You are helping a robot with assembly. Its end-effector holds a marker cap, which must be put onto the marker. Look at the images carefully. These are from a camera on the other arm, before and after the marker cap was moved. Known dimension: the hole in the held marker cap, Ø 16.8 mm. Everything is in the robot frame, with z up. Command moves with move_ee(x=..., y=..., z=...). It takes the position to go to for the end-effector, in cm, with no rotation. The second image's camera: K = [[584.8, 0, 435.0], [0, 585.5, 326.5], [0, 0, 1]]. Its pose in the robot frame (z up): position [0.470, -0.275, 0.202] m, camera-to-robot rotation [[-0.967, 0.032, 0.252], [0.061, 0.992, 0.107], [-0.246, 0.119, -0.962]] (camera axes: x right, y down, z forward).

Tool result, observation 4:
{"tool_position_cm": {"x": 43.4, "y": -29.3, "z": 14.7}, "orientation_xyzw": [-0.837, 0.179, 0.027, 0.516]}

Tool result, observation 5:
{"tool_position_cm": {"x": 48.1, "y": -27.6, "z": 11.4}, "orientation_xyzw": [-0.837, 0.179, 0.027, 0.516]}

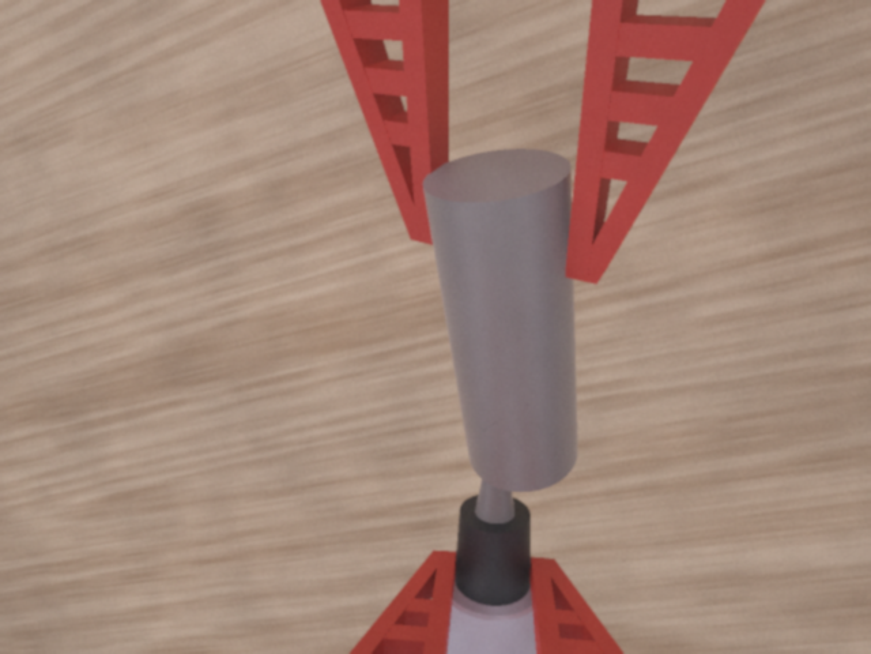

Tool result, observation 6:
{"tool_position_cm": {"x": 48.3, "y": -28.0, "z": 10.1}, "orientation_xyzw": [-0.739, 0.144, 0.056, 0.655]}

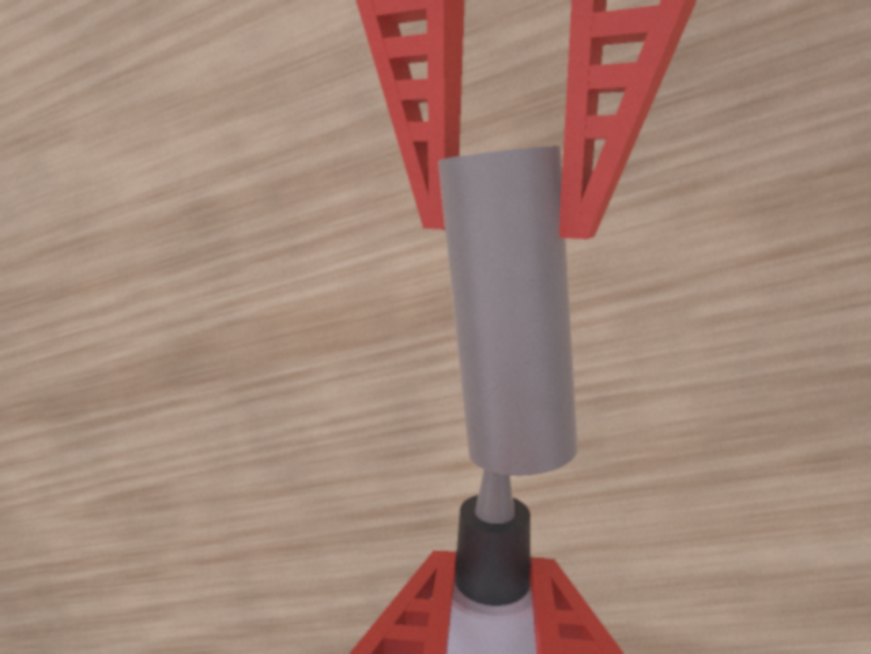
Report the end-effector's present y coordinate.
-28.0 cm
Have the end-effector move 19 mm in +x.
move_ee(x=50.2, y=-28.0, z=10.1)
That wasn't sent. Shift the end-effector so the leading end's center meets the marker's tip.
move_ee(x=48.8, y=-27.7, z=9.9)
